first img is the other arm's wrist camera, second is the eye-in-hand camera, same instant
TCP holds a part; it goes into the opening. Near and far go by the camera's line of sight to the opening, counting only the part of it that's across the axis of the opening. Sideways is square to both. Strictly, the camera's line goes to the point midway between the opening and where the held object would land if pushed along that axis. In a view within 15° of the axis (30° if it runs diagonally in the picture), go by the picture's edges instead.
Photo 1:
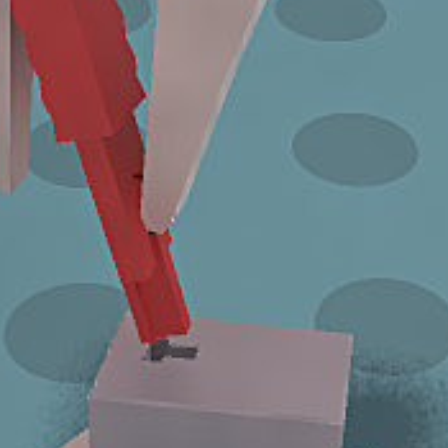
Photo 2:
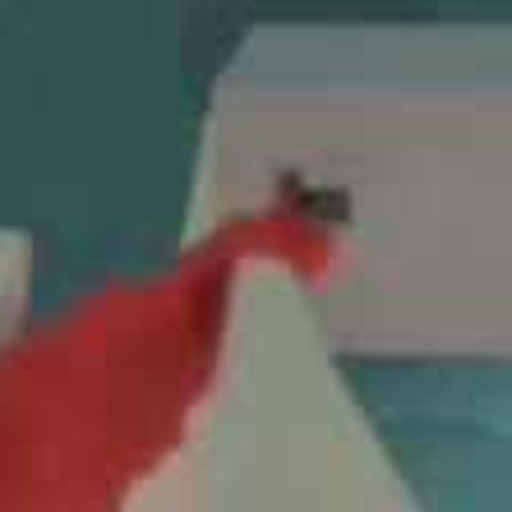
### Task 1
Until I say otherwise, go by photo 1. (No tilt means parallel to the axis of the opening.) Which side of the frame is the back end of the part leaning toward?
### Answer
Left
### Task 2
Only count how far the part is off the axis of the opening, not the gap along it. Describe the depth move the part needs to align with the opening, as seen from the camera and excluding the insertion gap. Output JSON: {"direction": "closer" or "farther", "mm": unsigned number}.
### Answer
{"direction": "farther", "mm": 1}
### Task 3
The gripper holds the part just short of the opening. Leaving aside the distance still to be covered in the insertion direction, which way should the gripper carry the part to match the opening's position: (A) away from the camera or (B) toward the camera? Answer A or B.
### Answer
A
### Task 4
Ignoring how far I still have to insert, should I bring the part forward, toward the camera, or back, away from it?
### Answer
I should bring it back.
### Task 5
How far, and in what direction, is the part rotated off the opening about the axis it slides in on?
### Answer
7.6 degrees clockwise
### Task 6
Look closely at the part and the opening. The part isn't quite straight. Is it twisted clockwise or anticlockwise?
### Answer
clockwise
